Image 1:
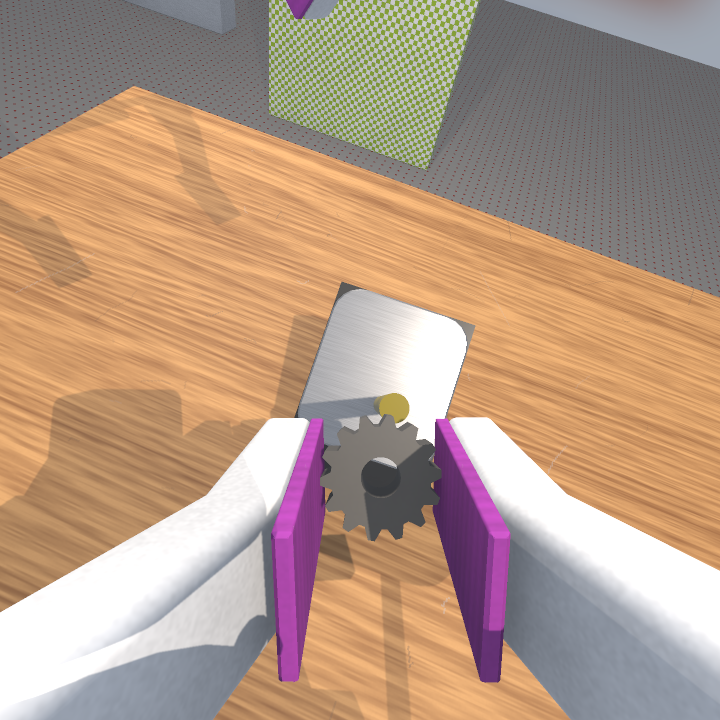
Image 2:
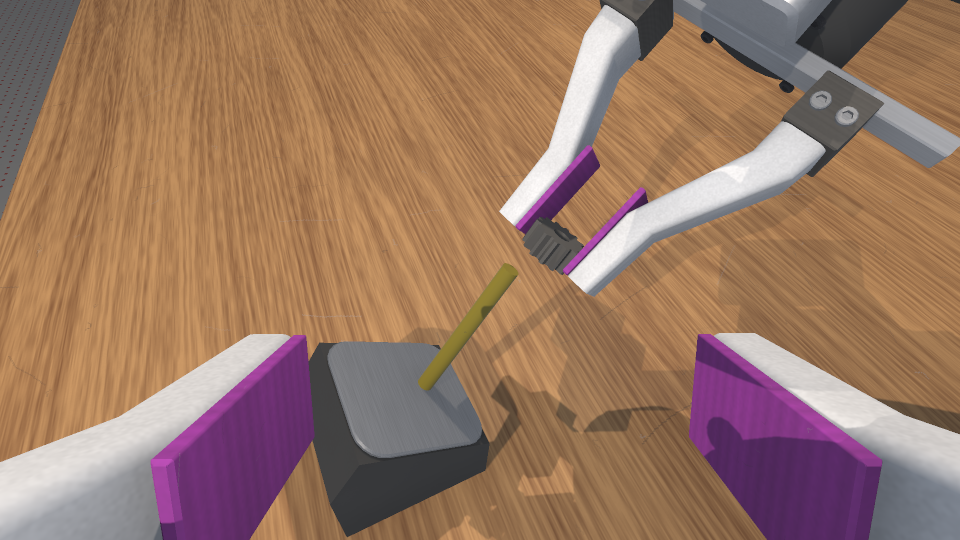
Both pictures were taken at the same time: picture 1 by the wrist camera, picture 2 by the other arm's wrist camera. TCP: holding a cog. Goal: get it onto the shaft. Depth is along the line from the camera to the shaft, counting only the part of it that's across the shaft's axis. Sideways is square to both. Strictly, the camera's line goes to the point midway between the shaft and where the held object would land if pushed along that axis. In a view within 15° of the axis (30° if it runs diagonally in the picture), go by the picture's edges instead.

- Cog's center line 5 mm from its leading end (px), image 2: (554, 244)

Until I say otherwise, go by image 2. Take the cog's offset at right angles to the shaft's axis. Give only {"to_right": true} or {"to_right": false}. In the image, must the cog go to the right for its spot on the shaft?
{"to_right": false}

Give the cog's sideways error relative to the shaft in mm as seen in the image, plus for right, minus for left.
+7 mm
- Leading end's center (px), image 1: (379, 469)
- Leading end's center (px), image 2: (546, 255)
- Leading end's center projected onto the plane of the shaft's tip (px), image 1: (377, 462)
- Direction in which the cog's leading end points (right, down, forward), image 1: [0.01, 0.09, 1.00]
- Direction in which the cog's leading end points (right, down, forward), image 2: [-0.52, 0.73, 0.43]
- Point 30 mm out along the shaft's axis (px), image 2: (561, 201)
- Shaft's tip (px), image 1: (394, 408)
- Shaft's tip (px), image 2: (510, 269)
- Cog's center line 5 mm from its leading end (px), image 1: (379, 473)
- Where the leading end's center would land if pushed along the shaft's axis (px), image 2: (532, 272)

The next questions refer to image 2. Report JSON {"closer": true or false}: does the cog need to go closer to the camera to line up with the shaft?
{"closer": true}

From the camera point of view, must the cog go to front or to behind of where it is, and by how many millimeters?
To front, 10 mm
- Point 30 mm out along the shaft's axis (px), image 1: (407, 411)
